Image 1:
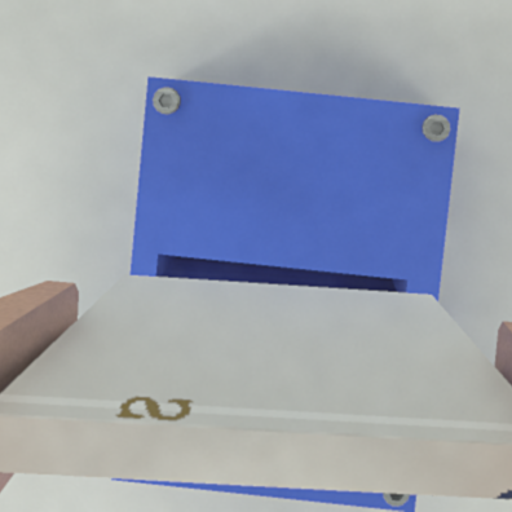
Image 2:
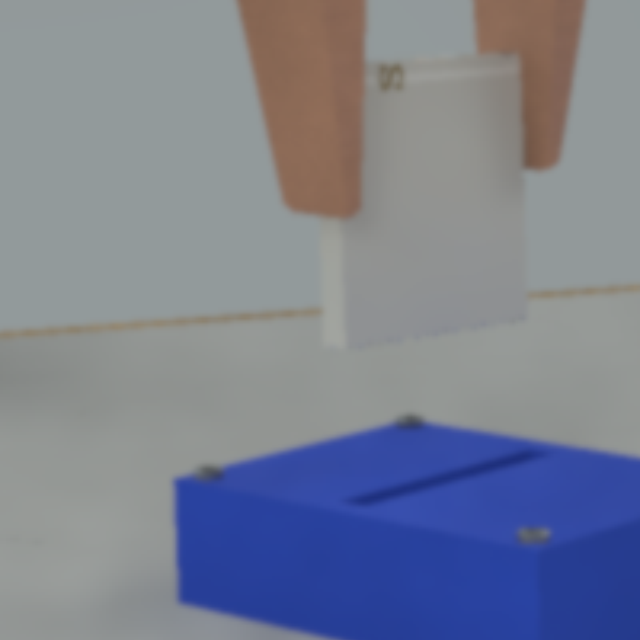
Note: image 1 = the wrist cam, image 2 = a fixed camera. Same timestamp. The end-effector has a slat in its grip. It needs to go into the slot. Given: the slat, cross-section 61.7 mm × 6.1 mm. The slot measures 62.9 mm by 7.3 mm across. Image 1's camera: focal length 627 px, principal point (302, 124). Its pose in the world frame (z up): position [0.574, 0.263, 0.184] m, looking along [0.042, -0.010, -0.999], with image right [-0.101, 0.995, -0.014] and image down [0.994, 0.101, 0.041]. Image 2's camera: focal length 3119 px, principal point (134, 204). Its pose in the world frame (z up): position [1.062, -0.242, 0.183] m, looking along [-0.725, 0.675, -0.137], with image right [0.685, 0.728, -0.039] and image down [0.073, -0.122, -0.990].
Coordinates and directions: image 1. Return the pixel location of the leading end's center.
(278, 299)
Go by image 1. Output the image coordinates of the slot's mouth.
(281, 281)
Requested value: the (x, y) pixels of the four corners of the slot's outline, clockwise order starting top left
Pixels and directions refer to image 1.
(157, 253), (407, 279), (404, 308), (155, 282)
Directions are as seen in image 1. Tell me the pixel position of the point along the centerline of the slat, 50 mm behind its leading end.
(275, 416)
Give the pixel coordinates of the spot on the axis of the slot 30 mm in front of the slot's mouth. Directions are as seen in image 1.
(273, 324)
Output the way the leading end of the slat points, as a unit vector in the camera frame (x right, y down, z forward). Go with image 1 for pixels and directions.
[-0.03, 0.00, 1.00]
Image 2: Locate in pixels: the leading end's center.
(428, 332)
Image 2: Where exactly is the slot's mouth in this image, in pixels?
(450, 476)
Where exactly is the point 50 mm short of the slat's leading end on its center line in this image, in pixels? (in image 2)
(421, 103)
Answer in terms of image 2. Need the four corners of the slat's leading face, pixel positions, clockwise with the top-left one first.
(323, 347), (506, 317), (527, 318), (345, 349)
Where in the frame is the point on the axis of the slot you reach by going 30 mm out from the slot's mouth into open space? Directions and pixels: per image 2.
(447, 341)
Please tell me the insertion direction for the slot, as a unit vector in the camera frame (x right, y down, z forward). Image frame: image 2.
[0.04, 0.99, 0.14]
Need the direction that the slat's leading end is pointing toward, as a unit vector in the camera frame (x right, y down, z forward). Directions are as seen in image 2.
[0.04, 1.00, 0.08]
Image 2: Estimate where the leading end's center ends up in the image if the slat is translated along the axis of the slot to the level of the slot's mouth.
(432, 473)
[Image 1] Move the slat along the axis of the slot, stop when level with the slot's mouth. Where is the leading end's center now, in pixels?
(284, 259)
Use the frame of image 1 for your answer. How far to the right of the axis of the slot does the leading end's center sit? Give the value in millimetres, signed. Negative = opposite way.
0
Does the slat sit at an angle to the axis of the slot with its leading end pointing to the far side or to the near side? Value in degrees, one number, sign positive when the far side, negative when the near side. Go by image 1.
3
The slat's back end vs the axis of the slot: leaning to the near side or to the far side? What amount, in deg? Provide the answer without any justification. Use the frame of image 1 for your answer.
Near side, 3 degrees
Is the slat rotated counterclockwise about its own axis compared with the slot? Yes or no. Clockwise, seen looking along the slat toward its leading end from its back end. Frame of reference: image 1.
Yes
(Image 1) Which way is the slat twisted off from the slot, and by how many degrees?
Counterclockwise, 2°
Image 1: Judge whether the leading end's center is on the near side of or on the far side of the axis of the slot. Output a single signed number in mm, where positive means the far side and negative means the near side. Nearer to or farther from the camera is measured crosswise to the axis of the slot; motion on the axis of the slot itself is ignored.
-6
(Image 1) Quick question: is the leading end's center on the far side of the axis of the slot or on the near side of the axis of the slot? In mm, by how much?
Near side, 6 mm
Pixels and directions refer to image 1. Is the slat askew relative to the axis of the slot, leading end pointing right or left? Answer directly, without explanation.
Left
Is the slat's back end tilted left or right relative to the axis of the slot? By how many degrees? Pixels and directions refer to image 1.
Right, 2 degrees
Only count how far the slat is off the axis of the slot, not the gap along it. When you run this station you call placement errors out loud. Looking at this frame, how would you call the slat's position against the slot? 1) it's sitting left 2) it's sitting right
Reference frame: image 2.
1
